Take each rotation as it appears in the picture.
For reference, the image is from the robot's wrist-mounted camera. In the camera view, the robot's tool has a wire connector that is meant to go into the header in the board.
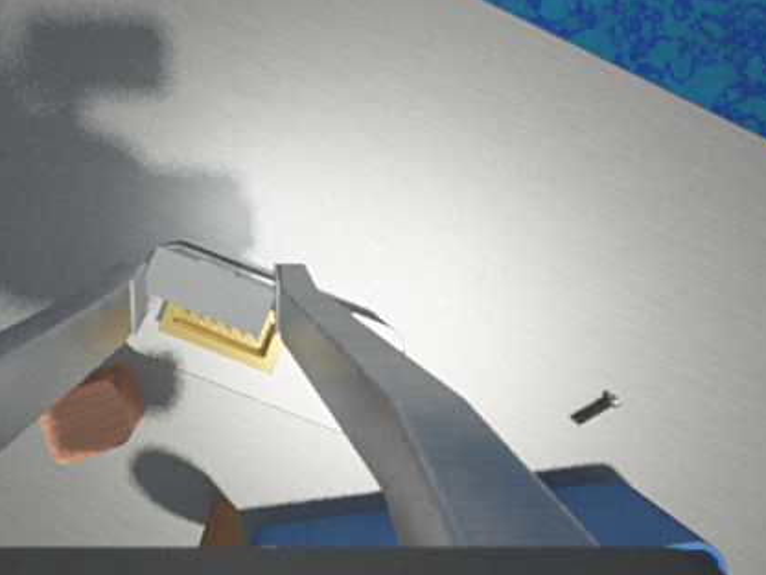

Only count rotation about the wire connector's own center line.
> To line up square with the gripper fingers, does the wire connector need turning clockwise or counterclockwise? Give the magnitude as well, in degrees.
Counterclockwise, 21°
